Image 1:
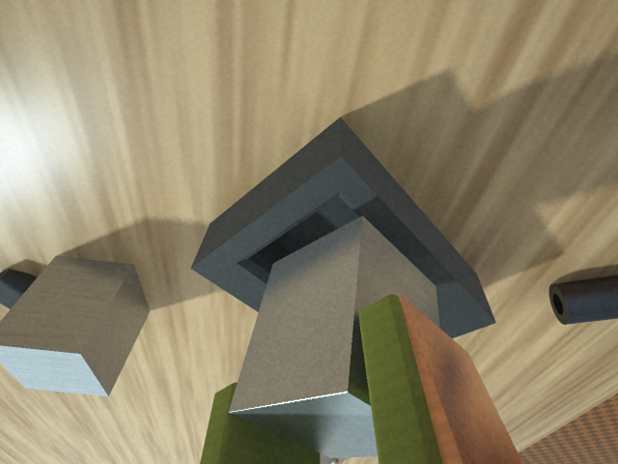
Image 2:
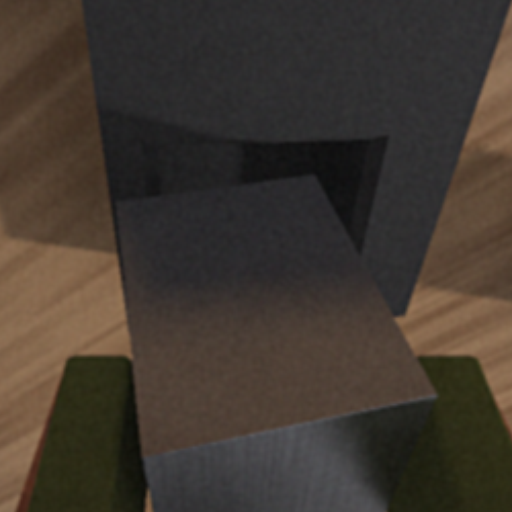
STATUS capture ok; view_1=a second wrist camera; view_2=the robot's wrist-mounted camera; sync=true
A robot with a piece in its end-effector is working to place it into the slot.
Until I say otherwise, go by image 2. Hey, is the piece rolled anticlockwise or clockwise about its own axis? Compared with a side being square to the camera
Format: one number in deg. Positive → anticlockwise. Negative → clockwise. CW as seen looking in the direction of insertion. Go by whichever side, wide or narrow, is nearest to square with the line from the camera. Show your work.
Across its leading end, its midline runs from [127, 272] to [305, 244]
Square to the camera, that would run from [130, 284] to [305, 232]
So it's rolled about 11° clockwise
Answer: -11
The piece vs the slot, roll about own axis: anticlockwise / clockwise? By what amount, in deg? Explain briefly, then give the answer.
Across its leading end, its midline runs from [127, 272] to [305, 244]
Matched to the slot, that would run from [126, 271] to [305, 245]
So it's rolled about 1° anticlockwise
Answer: 1° anticlockwise
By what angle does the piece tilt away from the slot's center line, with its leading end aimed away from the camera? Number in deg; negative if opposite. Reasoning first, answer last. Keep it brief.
If it were straight, the piece would be seen about 46° from end-on
It's seen about 47° from end-on
Its back end leans 47 - 46 = 1° further from the camera, so its leading end points nearer to the camera
Answer: -1
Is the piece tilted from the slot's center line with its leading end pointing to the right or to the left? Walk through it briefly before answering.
Leading end at [218, 258]
30 mm back along its center line: [273, 449]
If it were straight, that would be at [238, 453]
The difference has a component of 35.4 px to the right
At about 8.98 px/mm, that's 35.4 / 8.98 = 3.9 mm
Its back end leans asin(3.9 / 30) = 7° that way, so its leading end points to the left
Answer: Left
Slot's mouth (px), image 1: [330, 269]
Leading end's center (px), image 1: [352, 274]
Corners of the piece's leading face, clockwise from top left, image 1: [273, 263], [362, 215], [435, 285], [345, 316]
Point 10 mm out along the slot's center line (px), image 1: [329, 300]
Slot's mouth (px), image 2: [260, 230]
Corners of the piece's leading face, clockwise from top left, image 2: [115, 201], [314, 174], [298, 302], [136, 330]
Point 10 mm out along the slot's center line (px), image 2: [269, 276]
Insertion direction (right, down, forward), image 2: [-0.08, -0.62, 0.78]
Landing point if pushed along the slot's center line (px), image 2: [216, 232]
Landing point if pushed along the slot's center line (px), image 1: [351, 257]
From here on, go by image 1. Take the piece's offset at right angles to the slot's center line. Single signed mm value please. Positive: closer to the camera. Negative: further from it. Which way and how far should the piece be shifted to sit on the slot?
-4.6
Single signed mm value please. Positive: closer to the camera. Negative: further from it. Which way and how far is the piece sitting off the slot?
4.6
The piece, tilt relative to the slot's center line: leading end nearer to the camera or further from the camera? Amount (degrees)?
5° nearer
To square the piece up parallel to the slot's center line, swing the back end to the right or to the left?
Right
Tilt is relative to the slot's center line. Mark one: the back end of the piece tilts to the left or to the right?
left
